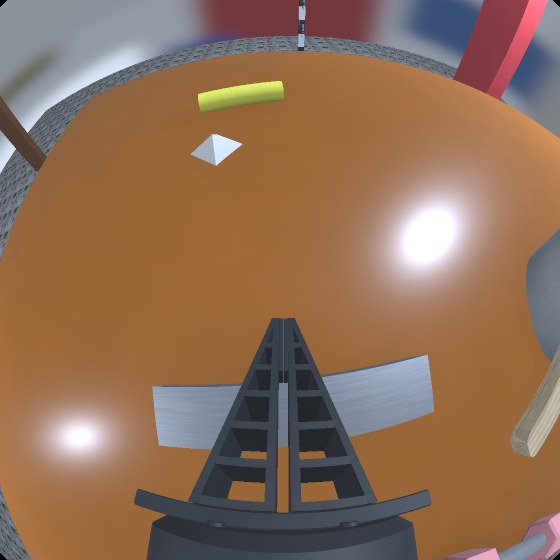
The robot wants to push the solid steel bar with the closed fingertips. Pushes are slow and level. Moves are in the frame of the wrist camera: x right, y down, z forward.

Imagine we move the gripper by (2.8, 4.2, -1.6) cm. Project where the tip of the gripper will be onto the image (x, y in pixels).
(337, 407)

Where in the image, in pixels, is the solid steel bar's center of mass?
(296, 409)

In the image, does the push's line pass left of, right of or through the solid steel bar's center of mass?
Right of it

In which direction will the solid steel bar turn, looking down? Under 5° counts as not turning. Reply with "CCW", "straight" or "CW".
CW
